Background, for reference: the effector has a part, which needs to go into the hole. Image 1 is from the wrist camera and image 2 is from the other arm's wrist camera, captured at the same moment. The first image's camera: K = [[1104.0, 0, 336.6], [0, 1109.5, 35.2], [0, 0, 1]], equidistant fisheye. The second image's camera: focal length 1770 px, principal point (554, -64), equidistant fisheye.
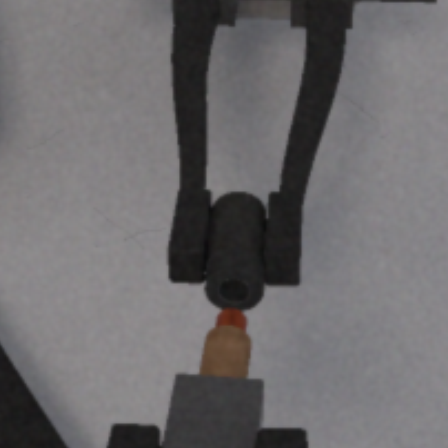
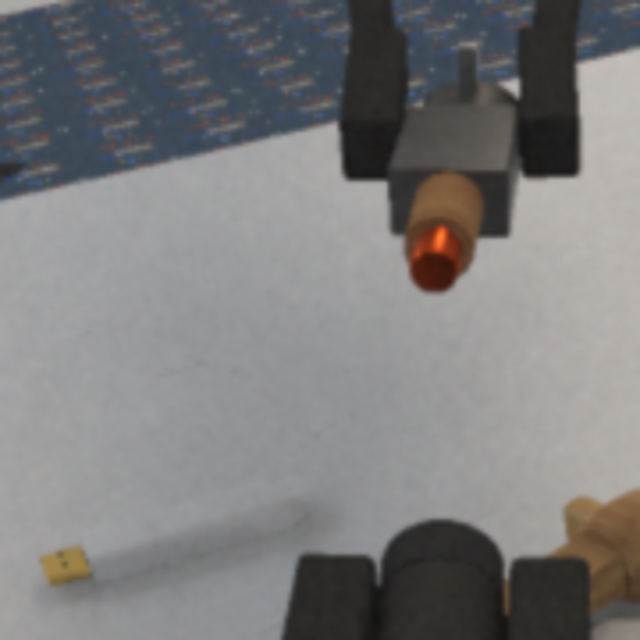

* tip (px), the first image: (232, 319)
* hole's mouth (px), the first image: (234, 291)
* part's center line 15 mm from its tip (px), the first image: (221, 387)
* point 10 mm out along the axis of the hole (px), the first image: (232, 329)
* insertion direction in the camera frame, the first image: [-0.03, -0.49, 0.87]
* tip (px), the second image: (433, 273)
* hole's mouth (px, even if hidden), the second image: (442, 566)
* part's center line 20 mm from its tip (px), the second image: (452, 190)
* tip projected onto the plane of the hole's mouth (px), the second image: (424, 405)
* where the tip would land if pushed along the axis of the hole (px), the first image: (237, 219)
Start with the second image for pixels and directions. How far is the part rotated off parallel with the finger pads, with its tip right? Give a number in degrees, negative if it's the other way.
-3.8
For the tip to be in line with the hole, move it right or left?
right
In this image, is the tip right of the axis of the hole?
no
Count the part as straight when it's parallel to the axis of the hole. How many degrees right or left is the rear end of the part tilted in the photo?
4.0° right.
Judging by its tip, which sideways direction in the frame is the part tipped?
Left
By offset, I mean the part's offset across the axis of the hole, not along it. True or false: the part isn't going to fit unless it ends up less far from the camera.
False
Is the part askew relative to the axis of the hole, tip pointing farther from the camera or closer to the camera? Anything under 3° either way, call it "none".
none
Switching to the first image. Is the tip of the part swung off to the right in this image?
Yes.
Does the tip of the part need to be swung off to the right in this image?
No.
